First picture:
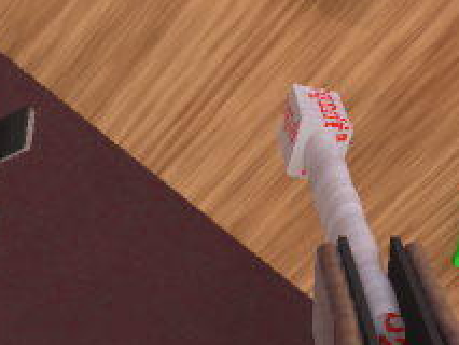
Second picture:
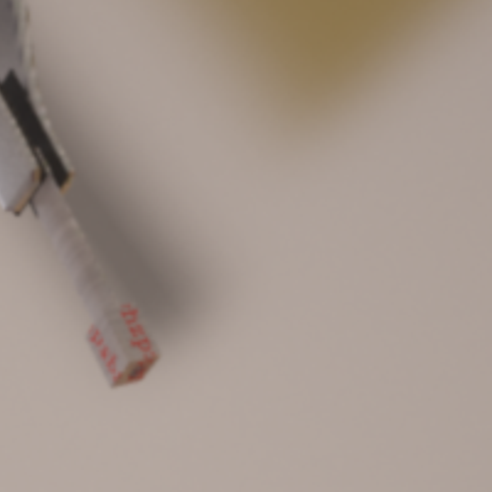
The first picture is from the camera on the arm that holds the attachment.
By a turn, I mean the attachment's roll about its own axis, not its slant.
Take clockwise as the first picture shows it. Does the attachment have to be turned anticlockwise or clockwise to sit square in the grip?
anticlockwise

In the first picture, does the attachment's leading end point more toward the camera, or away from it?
away

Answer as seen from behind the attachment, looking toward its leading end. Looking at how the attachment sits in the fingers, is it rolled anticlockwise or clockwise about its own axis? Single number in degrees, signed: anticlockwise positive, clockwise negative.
-13
